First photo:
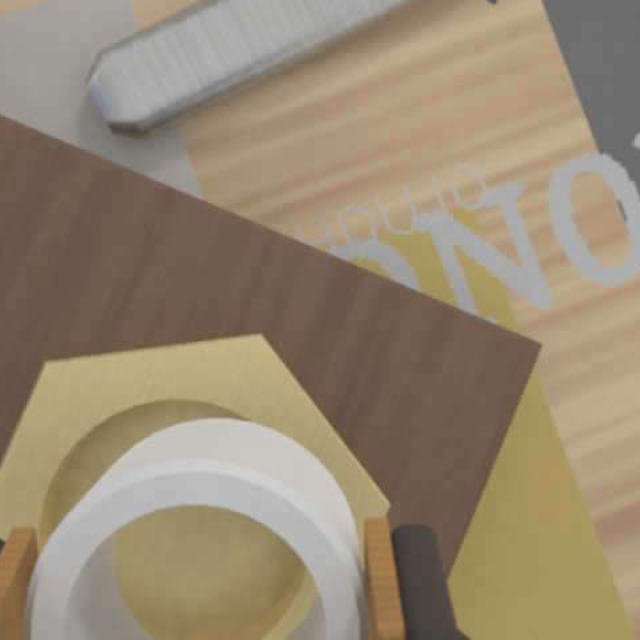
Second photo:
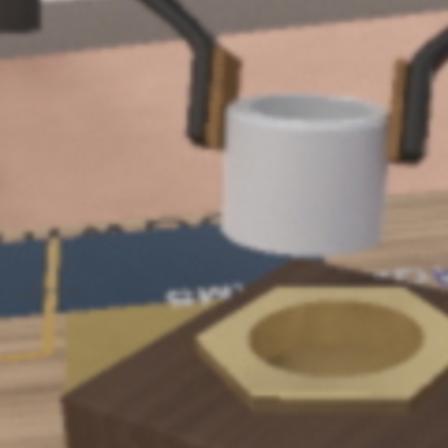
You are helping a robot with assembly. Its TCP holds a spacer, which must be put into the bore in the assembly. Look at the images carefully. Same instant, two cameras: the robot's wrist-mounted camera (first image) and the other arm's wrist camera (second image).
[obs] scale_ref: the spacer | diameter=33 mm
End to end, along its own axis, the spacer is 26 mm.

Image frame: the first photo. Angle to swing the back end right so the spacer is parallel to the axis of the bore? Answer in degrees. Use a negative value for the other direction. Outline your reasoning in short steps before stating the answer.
Leading end at (218,557)
20 mm back along its center line: (201,614)
If it were straight, that would be at (215,598)
The difference has a component of 14.4 px left
At about 10.1 px/mm, that's 14.4 / 10.1 = 1.4 mm
Its back end leans asin(1.4 / 20) = 4° that way, so its leading end points right
Answer: +4
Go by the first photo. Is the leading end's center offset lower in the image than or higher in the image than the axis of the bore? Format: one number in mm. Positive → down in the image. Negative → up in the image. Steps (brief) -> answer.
Leading end at (218,557), bore at (176,534)
Gap along the axis ≈ 24.7 mm
Pushed straight in, it lands at (221,521)
Its miss has a component of 12.6 px up in the image
Scale that way ≈ 7.17 px/mm
Offset = 12.6 / 7.17 = 1.8 mm
Answer: -1.8
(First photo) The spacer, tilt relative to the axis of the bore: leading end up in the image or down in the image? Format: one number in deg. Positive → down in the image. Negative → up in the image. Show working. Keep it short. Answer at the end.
Leading end at (218,557)
20 mm back along its center line: (201,614)
If it were straight, that would be at (215,598)
The difference has a component of 16.3 px down in the image
At about 10.14 px/mm, that's 16.3 / 10.14 = 1.6 mm
Its back end leans asin(1.6 / 20) = 5° that way, so its leading end points up in the image
Answer: -5
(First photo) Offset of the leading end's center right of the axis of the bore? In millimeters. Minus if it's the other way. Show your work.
Leading end at (218,557), bore at (176,534)
Gap along the axis ≈ 24.7 mm
Pushed straight in, it lands at (221,521)
Its miss has a component of 45.1 px right
Scale that way ≈ 7.16 px/mm
Offset = 45.1 / 7.16 = 6.3 mm
Answer: +6.3
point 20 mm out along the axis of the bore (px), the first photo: (167,564)
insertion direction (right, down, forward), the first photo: [-0.06, 0.03, 1.00]
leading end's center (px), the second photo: (301,230)
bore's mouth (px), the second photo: (335,336)
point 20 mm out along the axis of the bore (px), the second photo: (333,250)
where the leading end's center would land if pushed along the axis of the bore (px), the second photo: (305,338)
